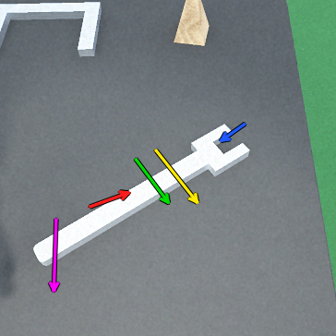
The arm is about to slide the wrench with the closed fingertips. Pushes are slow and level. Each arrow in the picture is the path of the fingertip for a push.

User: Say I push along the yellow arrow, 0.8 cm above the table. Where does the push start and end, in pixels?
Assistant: From (155, 150) to (197, 202)

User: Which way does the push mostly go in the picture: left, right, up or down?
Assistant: down

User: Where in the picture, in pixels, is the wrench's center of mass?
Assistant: (154, 188)

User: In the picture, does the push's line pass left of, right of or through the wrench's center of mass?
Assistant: Right of it

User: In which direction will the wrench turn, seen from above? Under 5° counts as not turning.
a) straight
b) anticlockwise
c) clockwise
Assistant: c
